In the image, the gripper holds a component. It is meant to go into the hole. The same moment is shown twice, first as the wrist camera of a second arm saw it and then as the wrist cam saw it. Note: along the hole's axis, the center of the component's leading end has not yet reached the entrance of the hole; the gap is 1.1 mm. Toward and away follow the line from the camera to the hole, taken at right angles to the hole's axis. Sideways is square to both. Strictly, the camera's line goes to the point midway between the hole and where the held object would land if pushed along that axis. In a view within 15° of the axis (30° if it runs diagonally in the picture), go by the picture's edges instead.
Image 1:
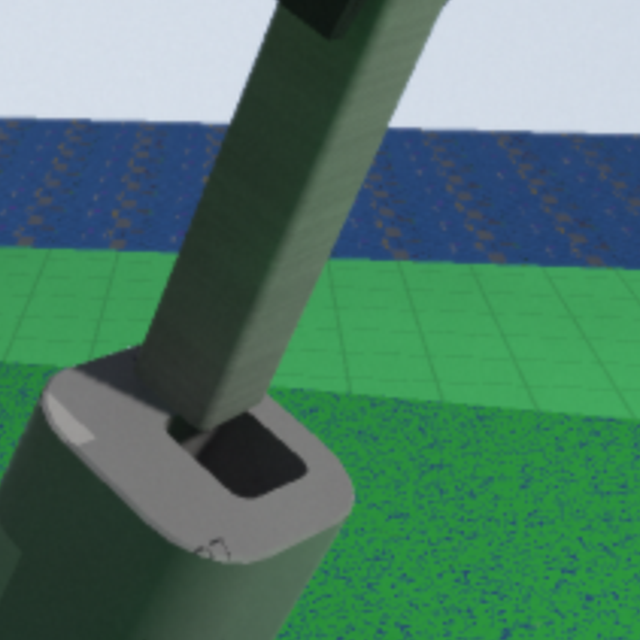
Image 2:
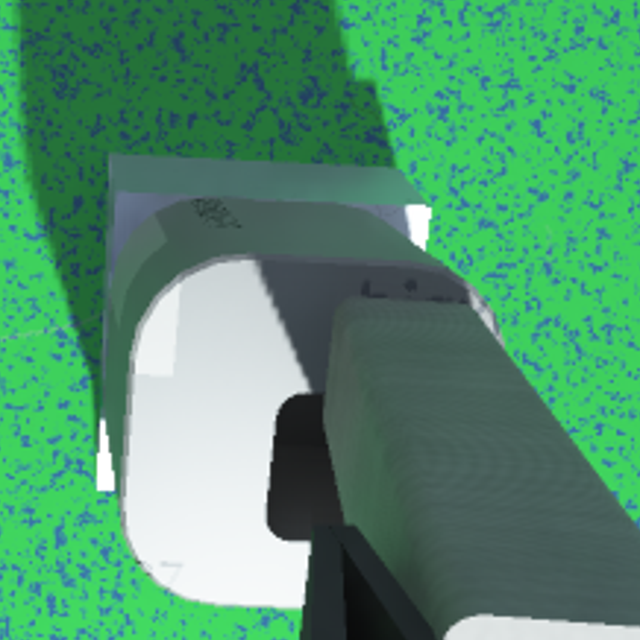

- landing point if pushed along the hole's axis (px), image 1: (195, 388)
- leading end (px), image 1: (198, 383)
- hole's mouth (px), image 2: (348, 470)
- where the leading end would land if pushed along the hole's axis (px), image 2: (397, 368)
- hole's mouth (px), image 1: (236, 447)
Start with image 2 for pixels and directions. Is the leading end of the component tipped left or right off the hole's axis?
right
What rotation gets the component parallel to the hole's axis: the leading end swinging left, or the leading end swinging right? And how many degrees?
6.6° left
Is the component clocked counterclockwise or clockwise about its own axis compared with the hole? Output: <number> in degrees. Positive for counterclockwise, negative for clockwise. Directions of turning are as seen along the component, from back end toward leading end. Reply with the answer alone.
+0.3
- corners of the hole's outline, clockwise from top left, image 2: (278, 391), (437, 398), (415, 547), (262, 540)
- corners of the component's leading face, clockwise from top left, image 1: (127, 367), (195, 336), (268, 399), (201, 433)
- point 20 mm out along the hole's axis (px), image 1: (292, 343)
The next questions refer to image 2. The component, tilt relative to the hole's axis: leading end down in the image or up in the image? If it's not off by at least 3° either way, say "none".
none
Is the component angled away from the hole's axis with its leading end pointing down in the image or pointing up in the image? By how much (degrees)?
0.6° down
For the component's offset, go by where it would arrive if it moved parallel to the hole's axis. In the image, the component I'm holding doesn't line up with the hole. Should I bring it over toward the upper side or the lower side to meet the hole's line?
lower
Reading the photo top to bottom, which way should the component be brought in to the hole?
Toward the bottom
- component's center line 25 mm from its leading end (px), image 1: (252, 257)
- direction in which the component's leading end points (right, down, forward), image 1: [-0.24, 0.76, 0.61]
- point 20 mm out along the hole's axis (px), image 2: (384, 528)
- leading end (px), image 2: (399, 370)
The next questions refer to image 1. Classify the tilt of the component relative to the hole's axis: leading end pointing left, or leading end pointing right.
right
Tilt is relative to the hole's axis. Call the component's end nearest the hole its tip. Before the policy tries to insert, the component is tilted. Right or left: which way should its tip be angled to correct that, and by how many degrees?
Left, 3.1 degrees
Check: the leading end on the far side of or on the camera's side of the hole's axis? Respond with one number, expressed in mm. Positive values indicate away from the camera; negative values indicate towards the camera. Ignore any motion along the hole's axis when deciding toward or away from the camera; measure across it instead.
+8.9
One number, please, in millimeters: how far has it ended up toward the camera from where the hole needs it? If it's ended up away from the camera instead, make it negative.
-8.9 mm
